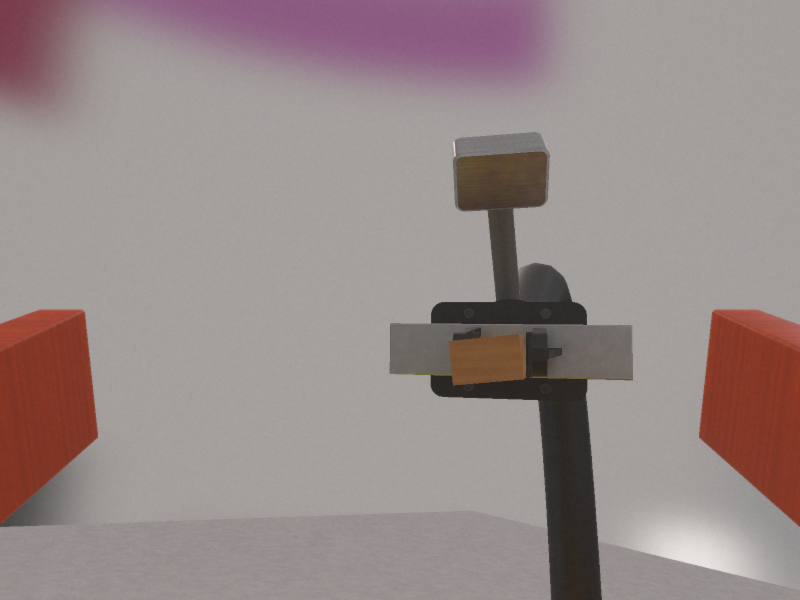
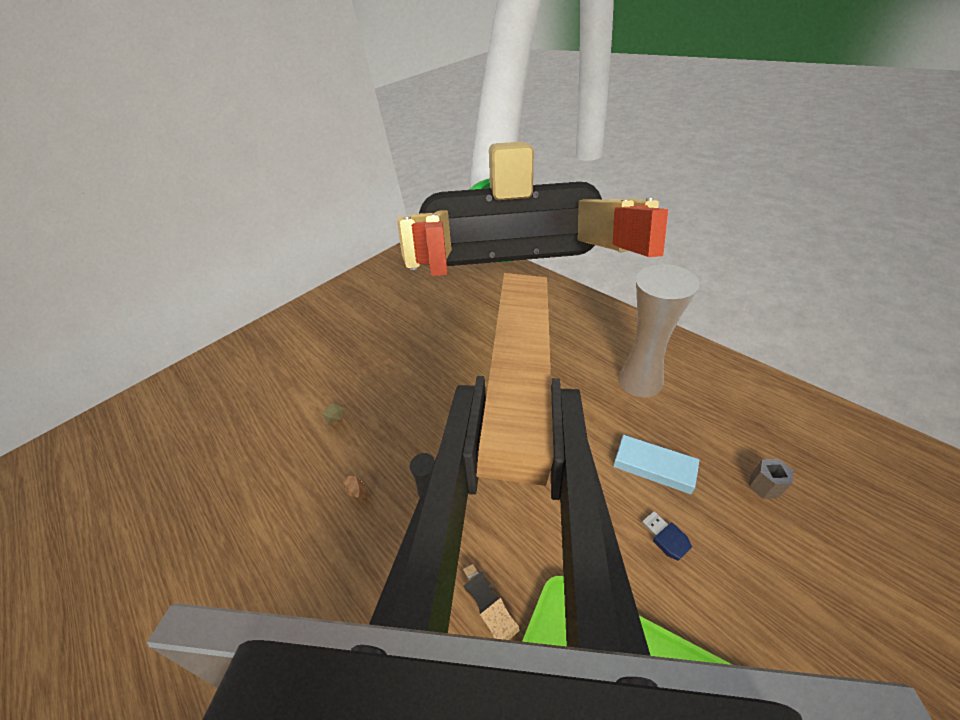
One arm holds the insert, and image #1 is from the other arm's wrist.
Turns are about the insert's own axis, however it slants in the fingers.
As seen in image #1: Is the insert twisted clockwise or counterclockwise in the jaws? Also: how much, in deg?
6.6 deg counterclockwise
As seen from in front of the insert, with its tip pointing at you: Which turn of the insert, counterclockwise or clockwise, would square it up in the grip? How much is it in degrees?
6.6 deg clockwise
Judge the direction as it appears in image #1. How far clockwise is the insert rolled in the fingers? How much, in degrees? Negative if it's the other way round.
-6.6
